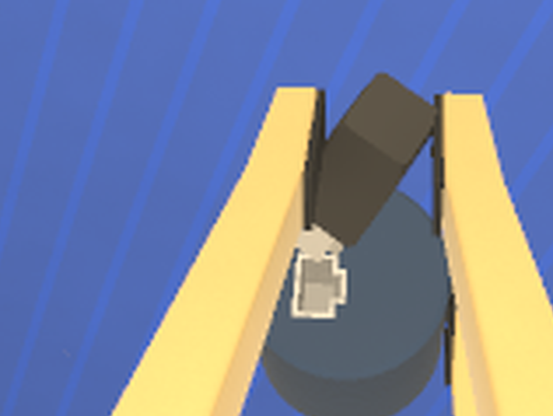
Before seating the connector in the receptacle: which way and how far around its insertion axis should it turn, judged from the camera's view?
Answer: counterclockwise 28.2°

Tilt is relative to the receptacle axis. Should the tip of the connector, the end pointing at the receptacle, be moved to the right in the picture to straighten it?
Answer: Yes

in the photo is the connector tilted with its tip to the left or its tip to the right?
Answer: left

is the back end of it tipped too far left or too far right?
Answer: right

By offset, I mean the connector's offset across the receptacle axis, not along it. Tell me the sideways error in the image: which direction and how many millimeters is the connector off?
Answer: Right, 2 mm

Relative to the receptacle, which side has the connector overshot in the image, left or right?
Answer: Right

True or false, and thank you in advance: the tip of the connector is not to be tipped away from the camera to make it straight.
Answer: True
